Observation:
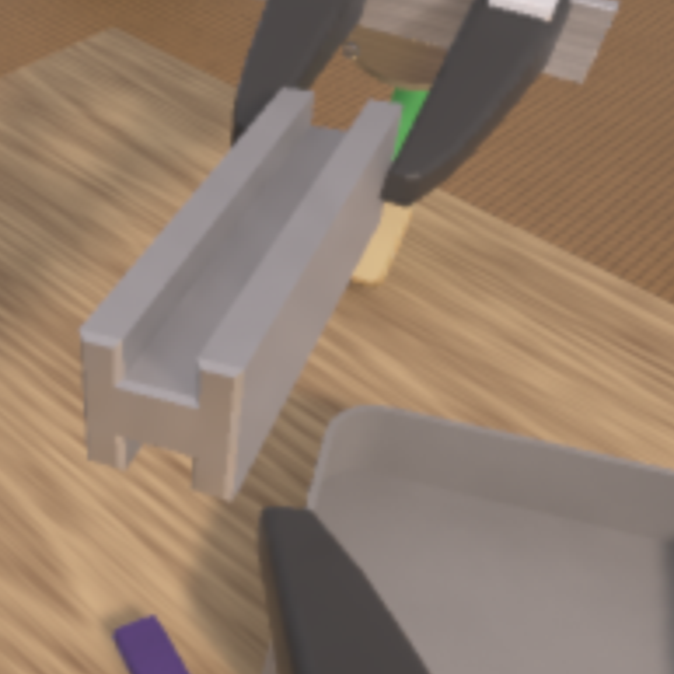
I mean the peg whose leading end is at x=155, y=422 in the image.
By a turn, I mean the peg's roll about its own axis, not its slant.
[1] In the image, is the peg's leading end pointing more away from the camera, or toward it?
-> Toward
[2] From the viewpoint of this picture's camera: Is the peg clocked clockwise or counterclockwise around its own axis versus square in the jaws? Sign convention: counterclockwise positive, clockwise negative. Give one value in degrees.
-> 7.4
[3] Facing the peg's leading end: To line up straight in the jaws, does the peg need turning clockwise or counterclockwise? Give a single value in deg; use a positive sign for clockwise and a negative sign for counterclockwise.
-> 7.4
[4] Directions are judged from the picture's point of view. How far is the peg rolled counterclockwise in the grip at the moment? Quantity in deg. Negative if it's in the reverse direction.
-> 7.4
